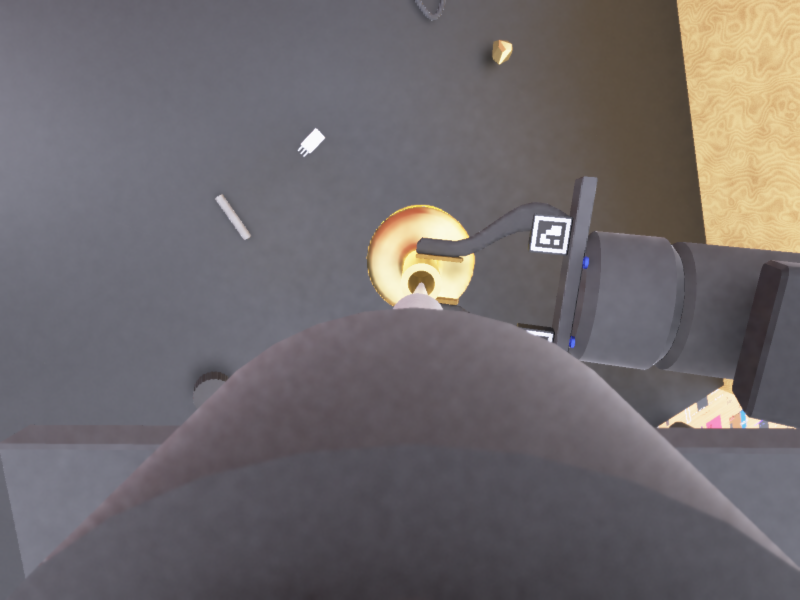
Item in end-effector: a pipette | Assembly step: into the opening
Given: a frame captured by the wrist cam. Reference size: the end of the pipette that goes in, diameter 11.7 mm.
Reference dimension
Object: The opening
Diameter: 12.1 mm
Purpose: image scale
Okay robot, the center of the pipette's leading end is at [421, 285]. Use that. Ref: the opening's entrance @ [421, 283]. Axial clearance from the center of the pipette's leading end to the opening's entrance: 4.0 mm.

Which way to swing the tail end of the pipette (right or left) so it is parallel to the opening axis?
right
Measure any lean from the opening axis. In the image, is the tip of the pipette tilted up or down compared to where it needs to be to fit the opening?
up
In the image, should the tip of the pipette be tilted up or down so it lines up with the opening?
down
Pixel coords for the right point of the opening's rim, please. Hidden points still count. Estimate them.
[435, 284]
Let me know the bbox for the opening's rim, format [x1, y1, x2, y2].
[407, 270, 434, 297]
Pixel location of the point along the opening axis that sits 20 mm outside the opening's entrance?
[421, 293]
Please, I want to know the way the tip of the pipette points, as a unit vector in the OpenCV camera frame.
[0.07, -0.24, 0.97]
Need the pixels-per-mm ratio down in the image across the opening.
2.2
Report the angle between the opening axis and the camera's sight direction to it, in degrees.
10.6
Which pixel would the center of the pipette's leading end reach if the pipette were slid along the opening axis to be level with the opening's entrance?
[421, 283]
